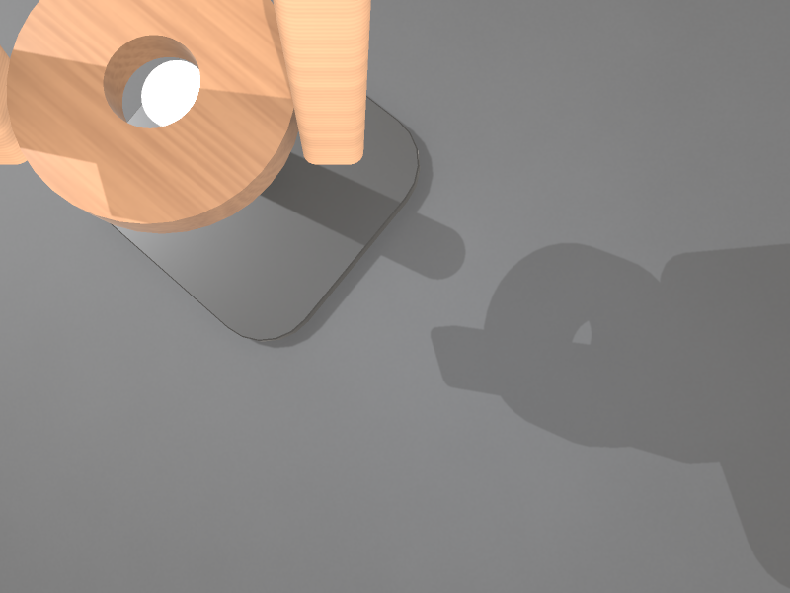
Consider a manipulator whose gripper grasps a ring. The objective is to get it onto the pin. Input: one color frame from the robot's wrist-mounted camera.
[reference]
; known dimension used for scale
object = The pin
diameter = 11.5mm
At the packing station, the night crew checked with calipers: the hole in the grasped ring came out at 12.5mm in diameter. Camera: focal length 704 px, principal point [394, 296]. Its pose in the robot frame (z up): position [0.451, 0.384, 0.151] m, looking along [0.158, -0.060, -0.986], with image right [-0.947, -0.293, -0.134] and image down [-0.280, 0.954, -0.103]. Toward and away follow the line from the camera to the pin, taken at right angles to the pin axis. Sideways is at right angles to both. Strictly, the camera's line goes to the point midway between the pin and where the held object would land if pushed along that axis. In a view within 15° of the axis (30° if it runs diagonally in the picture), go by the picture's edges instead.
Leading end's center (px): [167, 100]
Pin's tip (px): [171, 91]
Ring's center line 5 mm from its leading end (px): [155, 85]
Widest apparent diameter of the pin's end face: 60 px
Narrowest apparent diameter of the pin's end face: 55 px
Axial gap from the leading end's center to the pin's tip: 18 mm
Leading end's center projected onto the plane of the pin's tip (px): [216, 141]
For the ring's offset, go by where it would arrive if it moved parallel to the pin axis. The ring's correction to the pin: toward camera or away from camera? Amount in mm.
Away from camera, 12 mm.
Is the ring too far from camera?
No
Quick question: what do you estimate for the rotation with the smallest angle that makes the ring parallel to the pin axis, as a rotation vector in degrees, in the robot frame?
[-3, 7, 0]
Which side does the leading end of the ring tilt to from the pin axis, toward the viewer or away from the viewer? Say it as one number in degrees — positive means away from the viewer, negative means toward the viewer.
5.4
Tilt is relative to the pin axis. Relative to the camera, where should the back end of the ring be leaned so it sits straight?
Away from the camera
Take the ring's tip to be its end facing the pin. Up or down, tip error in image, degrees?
Down 5.5°
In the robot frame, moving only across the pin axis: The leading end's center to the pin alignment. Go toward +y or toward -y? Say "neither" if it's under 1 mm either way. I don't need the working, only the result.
-y
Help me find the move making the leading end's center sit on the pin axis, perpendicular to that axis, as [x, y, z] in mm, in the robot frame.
[10.2, -6.1, 0.0]
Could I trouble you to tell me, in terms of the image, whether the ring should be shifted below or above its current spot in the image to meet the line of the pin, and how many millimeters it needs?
Above, 1 mm
